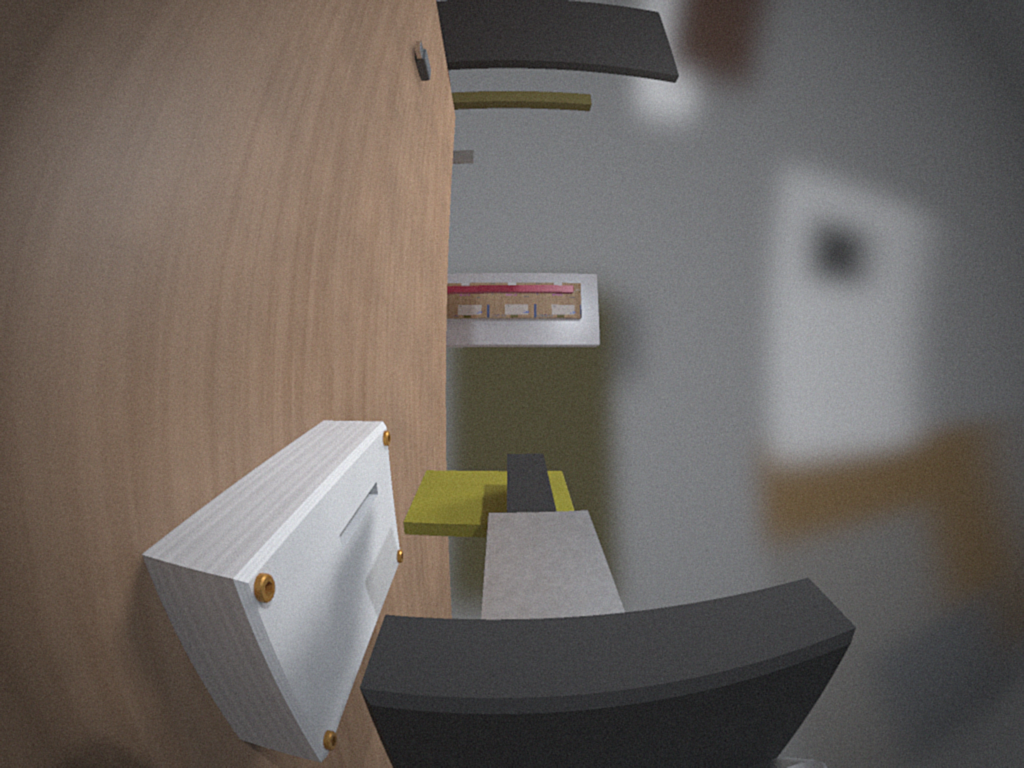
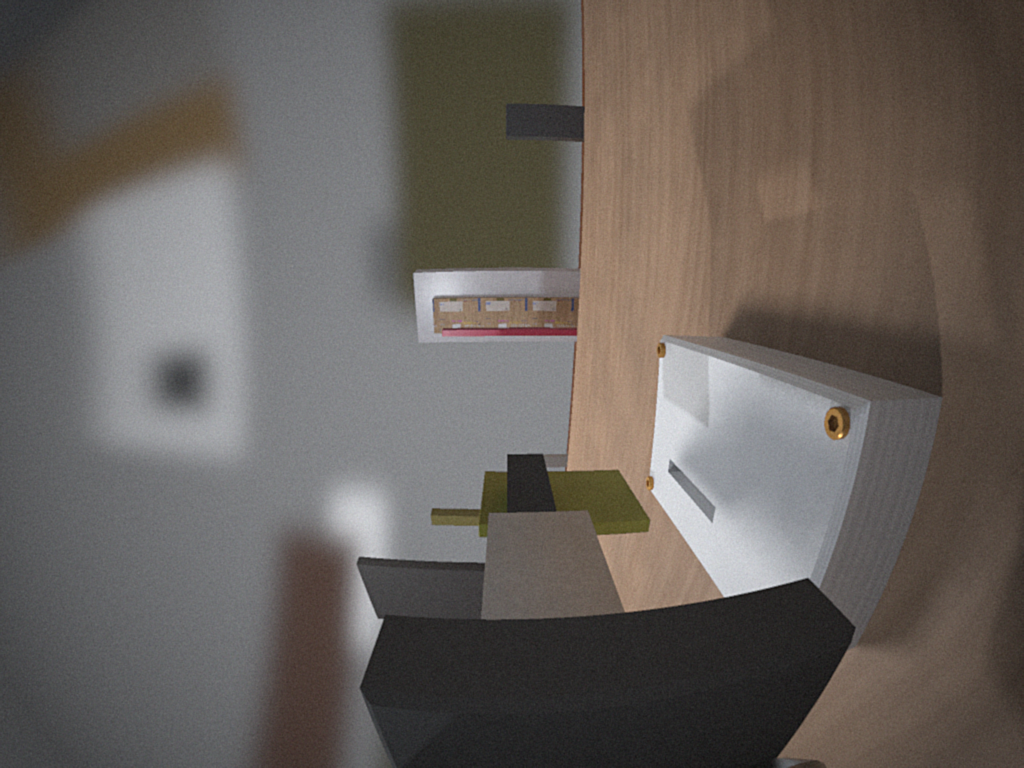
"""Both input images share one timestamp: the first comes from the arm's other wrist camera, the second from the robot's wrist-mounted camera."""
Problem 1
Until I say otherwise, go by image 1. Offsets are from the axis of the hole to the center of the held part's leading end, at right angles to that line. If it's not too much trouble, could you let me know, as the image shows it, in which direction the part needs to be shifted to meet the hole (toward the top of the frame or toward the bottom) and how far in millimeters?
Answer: Toward the bottom of the frame, 5.6 mm
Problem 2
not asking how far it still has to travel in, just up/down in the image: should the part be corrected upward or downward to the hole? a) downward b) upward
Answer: a
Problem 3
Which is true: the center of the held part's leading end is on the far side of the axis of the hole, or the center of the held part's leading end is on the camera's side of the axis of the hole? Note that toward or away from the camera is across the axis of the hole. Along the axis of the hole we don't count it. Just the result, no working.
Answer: far side
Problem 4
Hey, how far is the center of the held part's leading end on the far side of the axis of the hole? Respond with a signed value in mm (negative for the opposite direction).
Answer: 1.5
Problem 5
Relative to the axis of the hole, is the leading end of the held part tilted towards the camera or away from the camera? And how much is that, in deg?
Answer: 0°
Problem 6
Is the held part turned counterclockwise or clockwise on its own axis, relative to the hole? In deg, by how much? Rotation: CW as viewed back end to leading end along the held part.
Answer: 1° counterclockwise
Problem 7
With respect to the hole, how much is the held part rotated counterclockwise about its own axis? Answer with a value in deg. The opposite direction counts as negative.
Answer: 1
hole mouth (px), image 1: (361, 512)
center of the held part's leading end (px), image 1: (416, 498)
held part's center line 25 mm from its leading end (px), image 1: (491, 500)
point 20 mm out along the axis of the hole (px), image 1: (418, 515)
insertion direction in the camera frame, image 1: [-1.00, 0.01, -0.01]
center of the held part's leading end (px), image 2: (632, 497)
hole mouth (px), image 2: (689, 487)
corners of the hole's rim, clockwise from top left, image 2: (669, 458), (715, 507), (712, 523), (667, 471)
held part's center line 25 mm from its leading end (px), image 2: (559, 500)
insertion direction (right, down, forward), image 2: [1.00, -0.01, 0.01]
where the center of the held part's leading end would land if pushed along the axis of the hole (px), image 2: (683, 493)
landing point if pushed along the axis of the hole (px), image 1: (363, 496)
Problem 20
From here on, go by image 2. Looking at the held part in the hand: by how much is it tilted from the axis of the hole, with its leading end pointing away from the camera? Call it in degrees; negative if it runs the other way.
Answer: 0
